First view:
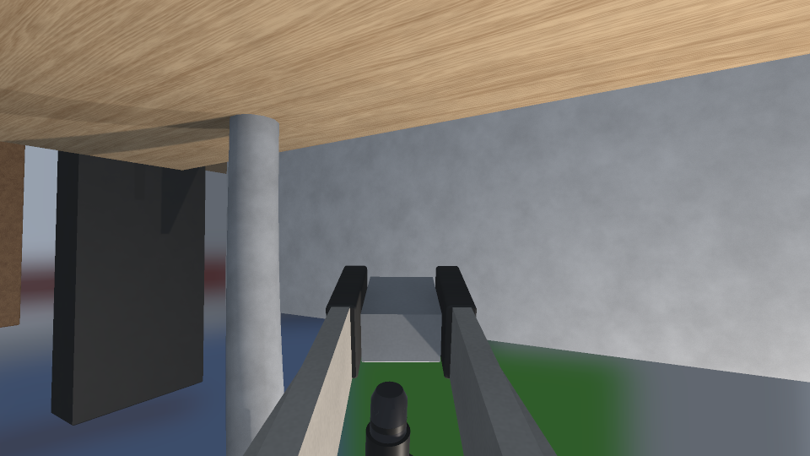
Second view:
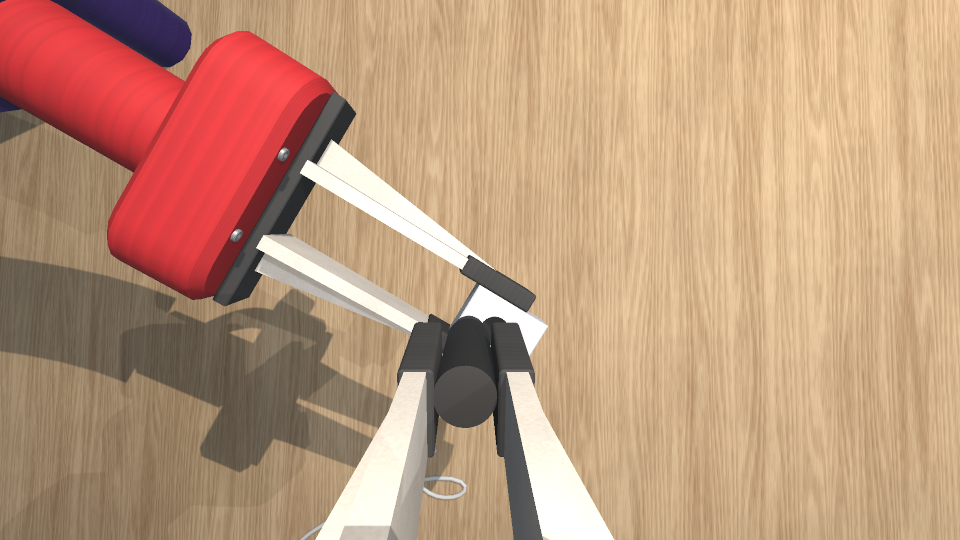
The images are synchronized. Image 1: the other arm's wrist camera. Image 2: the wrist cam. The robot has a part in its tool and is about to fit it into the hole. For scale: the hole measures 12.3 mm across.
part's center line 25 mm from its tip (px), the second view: [467, 347]
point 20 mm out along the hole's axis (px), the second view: [499, 343]
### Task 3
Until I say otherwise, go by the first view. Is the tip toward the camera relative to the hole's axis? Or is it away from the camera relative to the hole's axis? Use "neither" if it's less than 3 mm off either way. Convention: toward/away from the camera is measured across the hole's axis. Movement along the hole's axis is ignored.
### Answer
toward
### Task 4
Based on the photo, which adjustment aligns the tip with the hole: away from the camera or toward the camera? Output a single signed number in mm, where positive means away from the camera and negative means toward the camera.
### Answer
11.1
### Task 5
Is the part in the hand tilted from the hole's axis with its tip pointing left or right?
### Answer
right
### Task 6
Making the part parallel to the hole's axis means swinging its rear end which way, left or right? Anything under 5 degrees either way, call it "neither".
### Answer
neither
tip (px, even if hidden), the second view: [468, 329]
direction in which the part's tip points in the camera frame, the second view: [-0.01, -0.10, 1.00]
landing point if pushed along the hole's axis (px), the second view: [467, 323]
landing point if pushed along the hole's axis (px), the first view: [389, 355]
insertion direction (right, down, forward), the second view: [-0.06, -0.08, 0.99]
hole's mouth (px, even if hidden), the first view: [398, 338]
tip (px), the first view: [389, 389]
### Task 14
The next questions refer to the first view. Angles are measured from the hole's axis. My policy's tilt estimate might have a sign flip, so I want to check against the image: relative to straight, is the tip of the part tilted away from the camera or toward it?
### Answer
The tip is tilted away from the camera.
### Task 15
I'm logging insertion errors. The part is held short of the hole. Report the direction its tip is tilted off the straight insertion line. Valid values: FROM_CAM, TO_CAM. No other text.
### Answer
FROM_CAM
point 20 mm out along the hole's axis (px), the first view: [397, 389]
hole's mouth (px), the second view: [494, 331]
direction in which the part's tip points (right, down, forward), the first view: [0.04, -0.98, -0.17]
